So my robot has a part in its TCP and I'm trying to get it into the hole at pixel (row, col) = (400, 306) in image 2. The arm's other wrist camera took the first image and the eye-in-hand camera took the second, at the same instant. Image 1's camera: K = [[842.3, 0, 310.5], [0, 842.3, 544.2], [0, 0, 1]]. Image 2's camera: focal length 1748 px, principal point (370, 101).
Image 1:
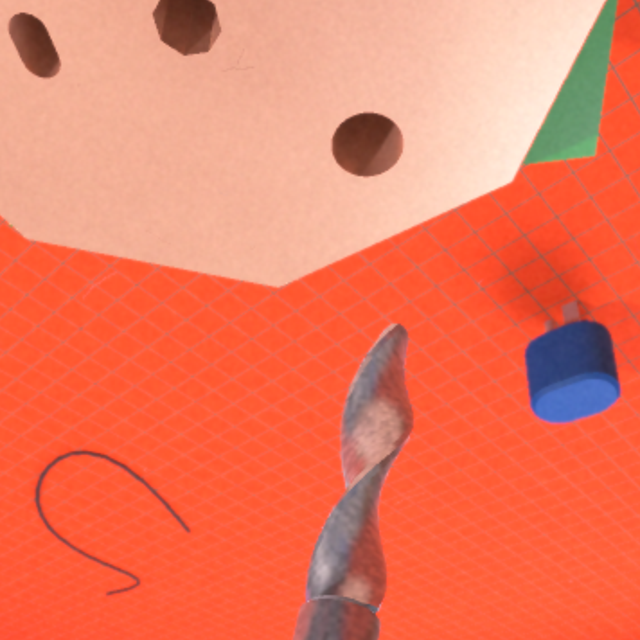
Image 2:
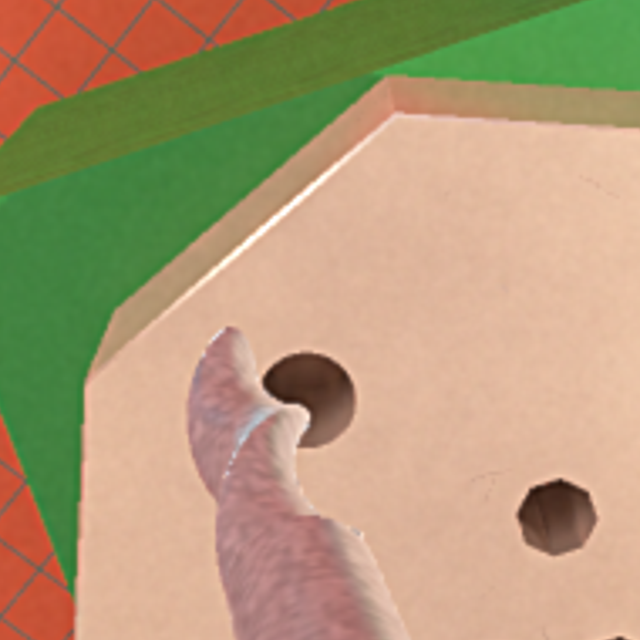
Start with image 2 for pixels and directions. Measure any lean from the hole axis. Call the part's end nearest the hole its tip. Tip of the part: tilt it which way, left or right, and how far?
9° to the right

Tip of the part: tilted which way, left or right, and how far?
9° to the left

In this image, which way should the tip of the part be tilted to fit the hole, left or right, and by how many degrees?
Right, 9 degrees

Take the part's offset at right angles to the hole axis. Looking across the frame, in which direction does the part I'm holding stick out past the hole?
To the left.

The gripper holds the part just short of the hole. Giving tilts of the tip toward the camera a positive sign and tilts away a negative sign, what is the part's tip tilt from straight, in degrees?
-2°

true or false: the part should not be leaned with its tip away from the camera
true

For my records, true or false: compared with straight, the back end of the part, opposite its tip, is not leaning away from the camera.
True

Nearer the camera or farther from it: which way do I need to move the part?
Farther from it.

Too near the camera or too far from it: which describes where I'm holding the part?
Too near the camera.
